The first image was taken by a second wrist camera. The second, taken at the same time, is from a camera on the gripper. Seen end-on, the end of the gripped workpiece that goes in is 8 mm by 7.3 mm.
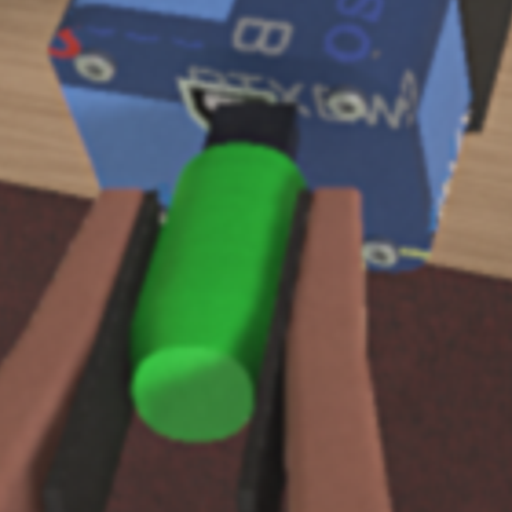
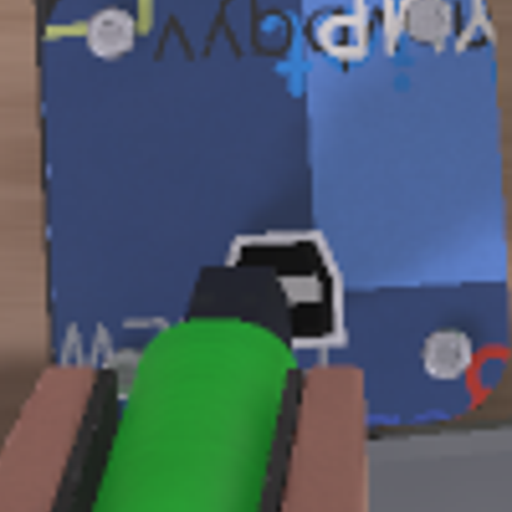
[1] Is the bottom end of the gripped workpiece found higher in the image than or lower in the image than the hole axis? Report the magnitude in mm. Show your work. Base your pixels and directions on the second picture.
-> Leading end at (240, 304), hole at (280, 290)
Gap along the axis ≈ 2.5 mm
Pushed straight in, it lands at (237, 304)
Its miss has a component of 13.0 px toward the bottom of the picture
Scale that way ≈ 12.41 px/mm
Offset = 13.0 / 12.41 = 1.0 mm
=> 1.0 mm lower
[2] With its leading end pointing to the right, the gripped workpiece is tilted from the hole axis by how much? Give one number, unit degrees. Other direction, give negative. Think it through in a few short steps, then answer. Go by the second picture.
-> Leading end at (240, 304)
20 mm back along its center line: (206, 439)
If it were straight, that would be at (261, 312)
The difference has a component of 51.2 px to the left
At about 13.82 px/mm, that's 51.2 / 13.82 = 3.7 mm
Its rear end leans asin(3.7 / 20) = 11° that way, so its leading end points to the right
=> +11
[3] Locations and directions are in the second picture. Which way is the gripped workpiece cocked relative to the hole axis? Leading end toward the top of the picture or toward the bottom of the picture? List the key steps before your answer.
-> Leading end at (240, 304)
20 mm back along its center line: (206, 439)
If it were straight, that would be at (261, 312)
The difference has a component of 128.9 px toward the bottom of the picture
At about 13.93 px/mm, that's 128.9 / 13.93 = 9.3 mm
Its rear end leans asin(9.3 / 20) = 28° that way, so its leading end points toward the top of the picture
=> Up
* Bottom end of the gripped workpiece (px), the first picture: (259, 133)
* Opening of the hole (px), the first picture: (234, 112)
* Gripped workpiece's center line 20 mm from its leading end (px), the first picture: (231, 242)
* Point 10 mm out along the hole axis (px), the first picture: (203, 197)
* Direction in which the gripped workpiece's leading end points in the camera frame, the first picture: [0.04, -0.38, 0.92]
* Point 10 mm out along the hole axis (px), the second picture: (292, 293)
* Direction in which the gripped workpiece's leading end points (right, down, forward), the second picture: [0.04, -0.38, 0.92]
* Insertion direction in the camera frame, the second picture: [-0.16, 0.09, 0.98]
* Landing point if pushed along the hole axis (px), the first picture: (266, 113)
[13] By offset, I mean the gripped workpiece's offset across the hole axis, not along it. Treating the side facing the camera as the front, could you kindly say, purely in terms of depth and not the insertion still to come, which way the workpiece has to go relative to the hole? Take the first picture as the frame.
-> Toward the back
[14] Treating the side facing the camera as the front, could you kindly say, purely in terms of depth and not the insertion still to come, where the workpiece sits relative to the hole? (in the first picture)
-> In front of it
